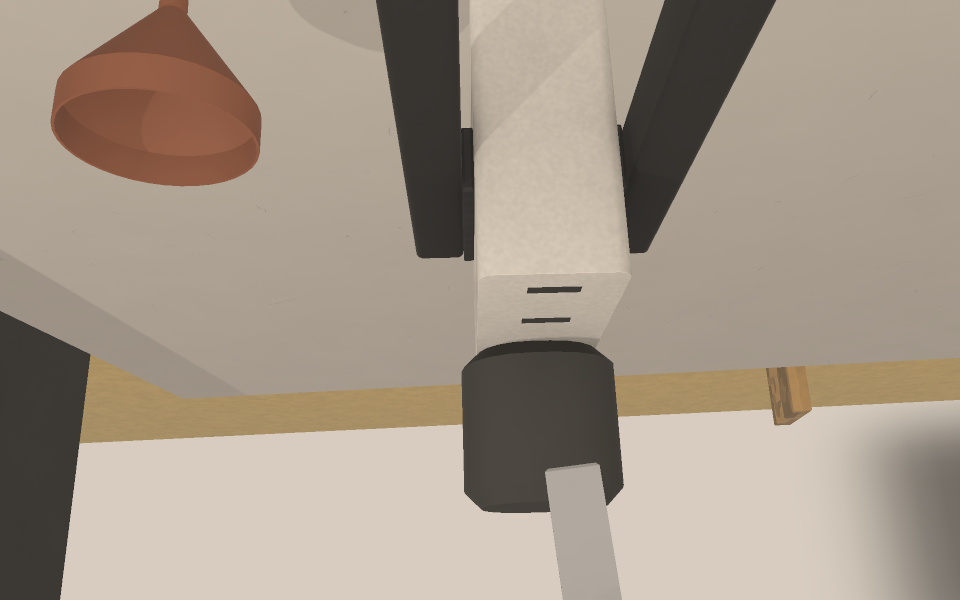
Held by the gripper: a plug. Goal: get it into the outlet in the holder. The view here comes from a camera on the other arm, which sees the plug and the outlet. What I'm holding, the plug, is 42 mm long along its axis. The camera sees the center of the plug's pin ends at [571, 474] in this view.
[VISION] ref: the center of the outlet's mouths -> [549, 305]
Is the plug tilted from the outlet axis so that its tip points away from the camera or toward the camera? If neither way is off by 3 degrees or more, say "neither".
neither
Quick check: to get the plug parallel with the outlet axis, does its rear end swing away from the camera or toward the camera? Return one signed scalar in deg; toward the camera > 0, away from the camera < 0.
-0.9
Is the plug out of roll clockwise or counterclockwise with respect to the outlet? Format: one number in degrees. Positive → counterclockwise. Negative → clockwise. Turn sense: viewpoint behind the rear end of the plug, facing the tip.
5.8
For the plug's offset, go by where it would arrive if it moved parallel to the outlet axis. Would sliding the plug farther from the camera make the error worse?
No
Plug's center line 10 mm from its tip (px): [584, 559]
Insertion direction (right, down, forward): [-0.03, -0.94, 0.33]
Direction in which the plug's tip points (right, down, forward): [-0.12, -0.93, 0.35]
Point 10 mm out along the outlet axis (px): [554, 377]
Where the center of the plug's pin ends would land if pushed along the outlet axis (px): [559, 296]
